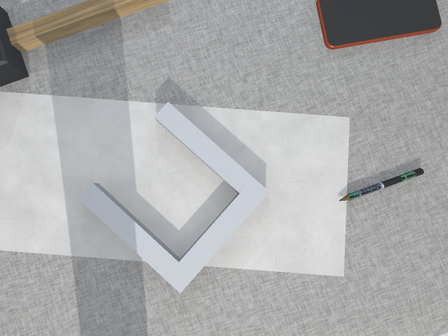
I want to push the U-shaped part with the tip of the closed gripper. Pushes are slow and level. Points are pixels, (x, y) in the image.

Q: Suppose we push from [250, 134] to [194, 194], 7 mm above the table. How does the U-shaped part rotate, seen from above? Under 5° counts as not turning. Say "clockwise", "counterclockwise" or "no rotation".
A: no rotation
